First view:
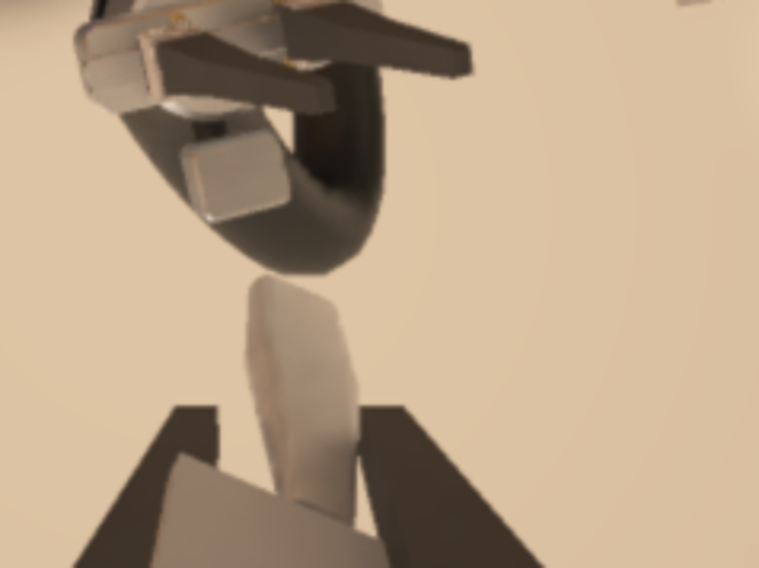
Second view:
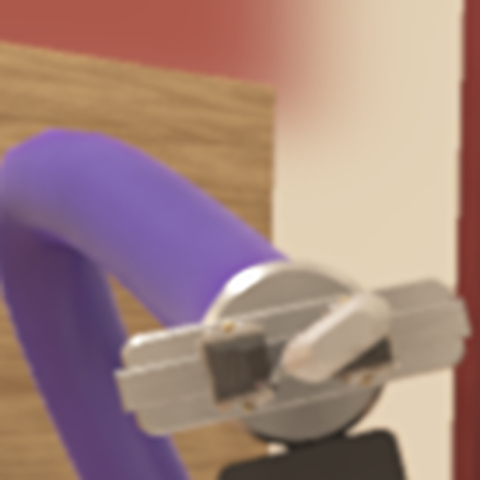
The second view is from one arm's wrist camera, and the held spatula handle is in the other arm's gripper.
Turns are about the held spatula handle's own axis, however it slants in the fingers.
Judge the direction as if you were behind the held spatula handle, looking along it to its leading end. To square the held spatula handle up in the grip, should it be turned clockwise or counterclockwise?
Counterclockwise
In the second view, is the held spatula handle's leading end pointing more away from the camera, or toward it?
Toward
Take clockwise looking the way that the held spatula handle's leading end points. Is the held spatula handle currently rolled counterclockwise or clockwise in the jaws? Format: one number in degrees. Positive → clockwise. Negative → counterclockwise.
24.1
